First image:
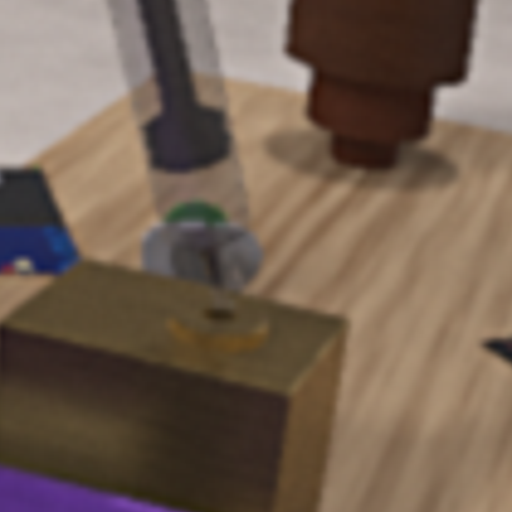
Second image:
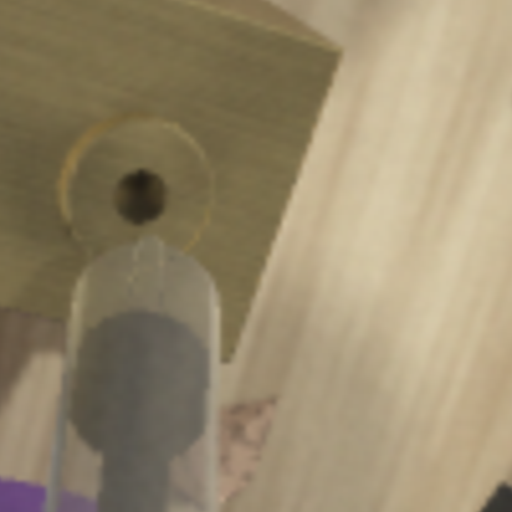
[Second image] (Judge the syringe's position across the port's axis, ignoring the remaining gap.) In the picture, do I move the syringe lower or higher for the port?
Move it higher in the picture.
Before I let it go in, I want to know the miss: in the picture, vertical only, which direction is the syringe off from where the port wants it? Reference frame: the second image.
Down
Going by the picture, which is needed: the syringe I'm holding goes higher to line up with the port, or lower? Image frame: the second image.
higher
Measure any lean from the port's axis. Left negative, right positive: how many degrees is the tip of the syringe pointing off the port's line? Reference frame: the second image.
17°
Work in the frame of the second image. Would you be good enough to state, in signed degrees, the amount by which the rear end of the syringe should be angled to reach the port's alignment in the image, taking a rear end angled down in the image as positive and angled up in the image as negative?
-6°
